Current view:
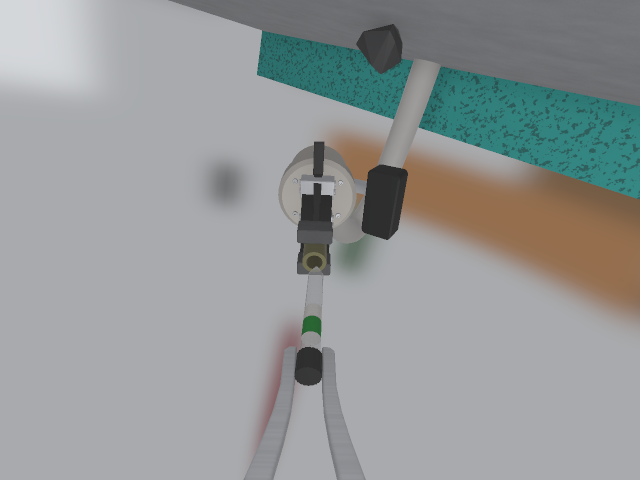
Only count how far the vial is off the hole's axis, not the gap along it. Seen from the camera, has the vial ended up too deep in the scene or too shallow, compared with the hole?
Too shallow

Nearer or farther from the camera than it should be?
nearer

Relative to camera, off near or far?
Near

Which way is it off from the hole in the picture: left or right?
Right

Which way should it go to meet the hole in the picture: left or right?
Left

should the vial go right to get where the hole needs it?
no
